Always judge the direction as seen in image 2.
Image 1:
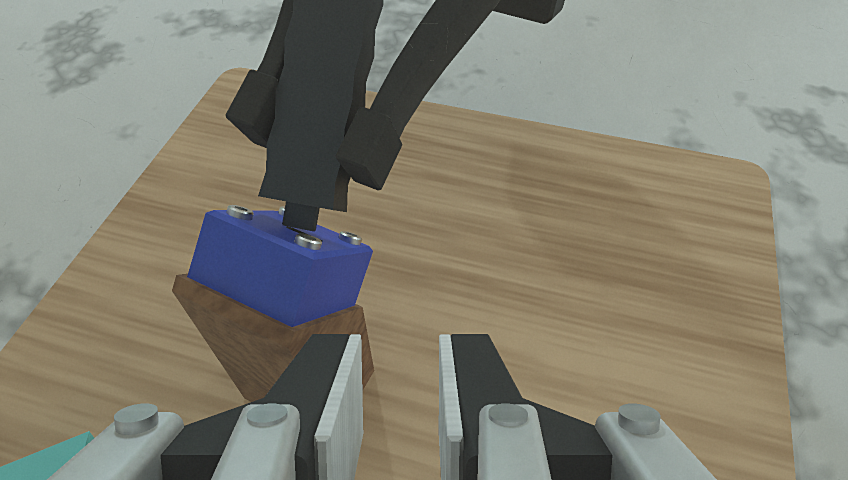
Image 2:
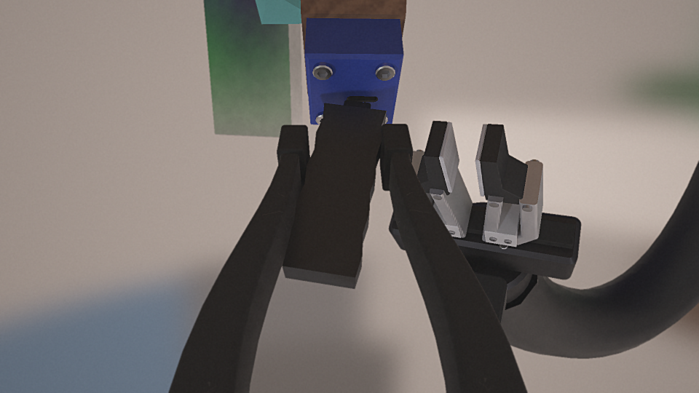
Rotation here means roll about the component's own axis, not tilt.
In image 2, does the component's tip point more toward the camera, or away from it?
Away
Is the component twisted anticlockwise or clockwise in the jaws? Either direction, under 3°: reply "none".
none
